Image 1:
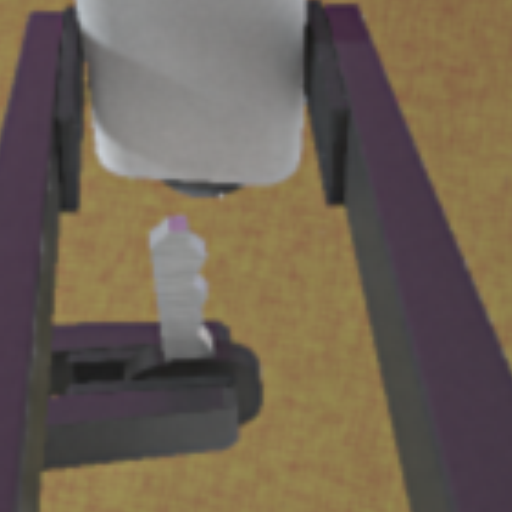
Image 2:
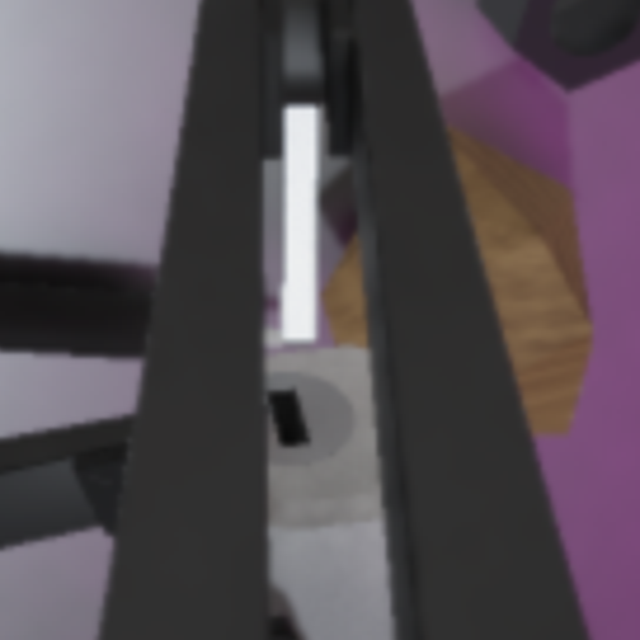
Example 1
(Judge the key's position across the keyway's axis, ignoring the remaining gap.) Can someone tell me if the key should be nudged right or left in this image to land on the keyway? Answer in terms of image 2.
It should be nudged left.
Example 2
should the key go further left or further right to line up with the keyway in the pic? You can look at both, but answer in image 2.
further left
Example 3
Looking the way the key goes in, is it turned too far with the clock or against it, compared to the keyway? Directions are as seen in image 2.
With it
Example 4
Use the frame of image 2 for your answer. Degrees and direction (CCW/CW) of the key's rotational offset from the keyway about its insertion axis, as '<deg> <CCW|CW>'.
9 CW
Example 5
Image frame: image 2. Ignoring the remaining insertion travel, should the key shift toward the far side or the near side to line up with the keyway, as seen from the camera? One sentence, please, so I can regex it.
It should shift toward the far side.
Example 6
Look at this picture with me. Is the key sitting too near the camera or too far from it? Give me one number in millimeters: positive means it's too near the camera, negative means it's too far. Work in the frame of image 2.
+4.2 mm
